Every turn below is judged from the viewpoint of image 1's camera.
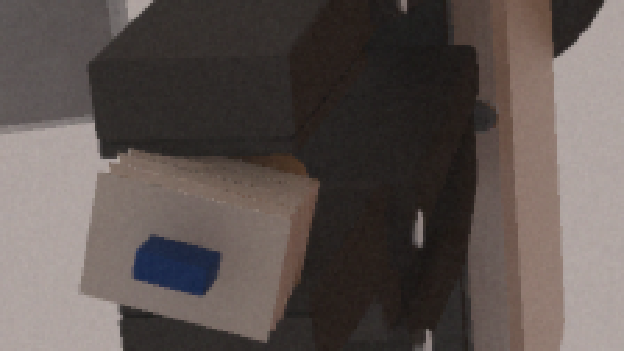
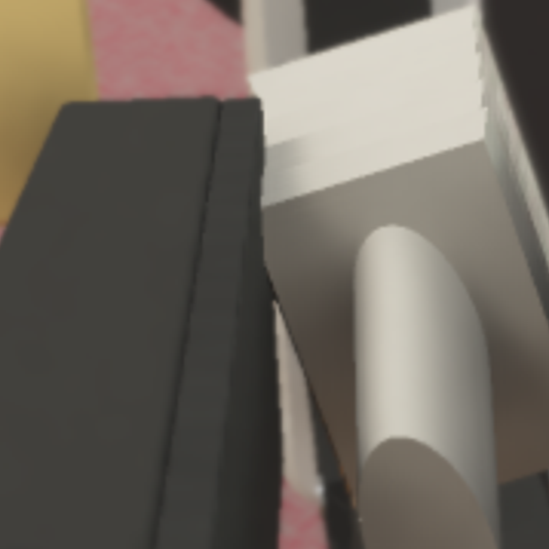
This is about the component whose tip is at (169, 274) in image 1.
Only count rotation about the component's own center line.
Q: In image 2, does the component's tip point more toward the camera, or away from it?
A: Away
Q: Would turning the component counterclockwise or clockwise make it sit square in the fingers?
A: Counterclockwise
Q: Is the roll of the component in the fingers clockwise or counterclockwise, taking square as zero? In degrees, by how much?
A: 16° clockwise
